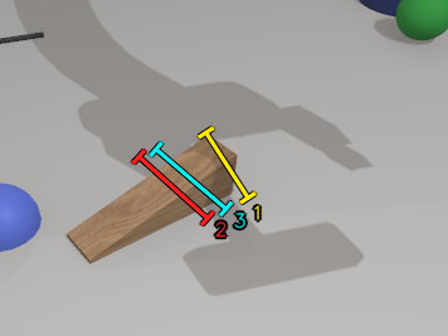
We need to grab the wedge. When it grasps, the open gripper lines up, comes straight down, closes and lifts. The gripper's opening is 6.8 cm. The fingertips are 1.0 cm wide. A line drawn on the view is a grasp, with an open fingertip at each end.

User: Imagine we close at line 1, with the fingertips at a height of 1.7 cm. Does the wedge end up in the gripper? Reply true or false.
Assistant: false
